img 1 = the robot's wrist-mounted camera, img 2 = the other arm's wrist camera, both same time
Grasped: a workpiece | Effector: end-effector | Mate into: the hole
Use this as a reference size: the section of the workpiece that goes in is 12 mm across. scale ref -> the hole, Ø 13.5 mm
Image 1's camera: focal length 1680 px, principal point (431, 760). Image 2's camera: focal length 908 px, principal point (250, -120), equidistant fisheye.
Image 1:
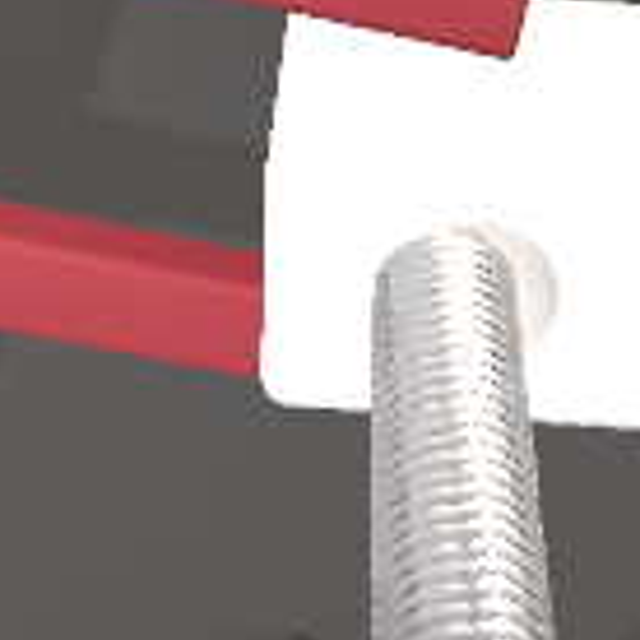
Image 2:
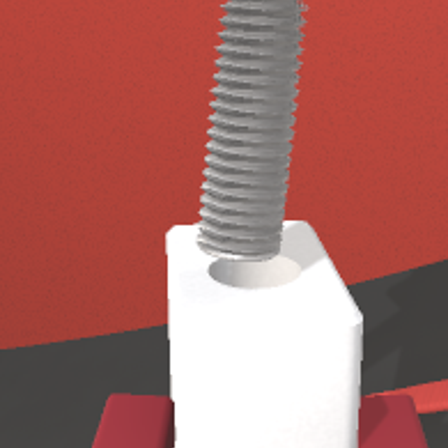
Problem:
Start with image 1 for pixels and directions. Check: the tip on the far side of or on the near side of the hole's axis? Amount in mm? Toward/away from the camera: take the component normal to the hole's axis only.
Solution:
3.3 mm to the near side
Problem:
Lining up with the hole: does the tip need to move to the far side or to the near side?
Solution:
Far side
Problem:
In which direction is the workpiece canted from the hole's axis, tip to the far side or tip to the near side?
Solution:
Near side
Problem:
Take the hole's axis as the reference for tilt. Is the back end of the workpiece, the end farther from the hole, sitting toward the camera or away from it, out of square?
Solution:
Away from it
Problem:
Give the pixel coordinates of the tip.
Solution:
(443, 291)
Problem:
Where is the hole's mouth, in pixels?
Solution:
(479, 298)
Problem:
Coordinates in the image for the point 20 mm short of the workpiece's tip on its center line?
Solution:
(451, 441)
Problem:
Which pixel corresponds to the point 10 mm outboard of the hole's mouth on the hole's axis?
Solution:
(484, 354)
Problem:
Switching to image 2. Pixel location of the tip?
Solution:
(238, 248)
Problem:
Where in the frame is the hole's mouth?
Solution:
(254, 270)
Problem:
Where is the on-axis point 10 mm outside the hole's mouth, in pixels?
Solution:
(254, 206)
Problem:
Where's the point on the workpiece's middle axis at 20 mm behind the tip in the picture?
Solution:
(253, 109)
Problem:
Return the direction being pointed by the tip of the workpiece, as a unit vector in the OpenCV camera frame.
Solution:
[-0.10, 0.99, -0.06]
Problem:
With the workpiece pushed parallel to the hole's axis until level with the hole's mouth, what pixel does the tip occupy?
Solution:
(238, 280)
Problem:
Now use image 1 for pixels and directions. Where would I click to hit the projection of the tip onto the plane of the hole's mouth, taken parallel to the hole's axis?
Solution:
(442, 265)
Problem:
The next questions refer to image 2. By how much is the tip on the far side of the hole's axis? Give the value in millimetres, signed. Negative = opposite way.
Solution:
-3.7
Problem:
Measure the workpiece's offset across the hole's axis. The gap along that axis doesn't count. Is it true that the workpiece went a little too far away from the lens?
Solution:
No
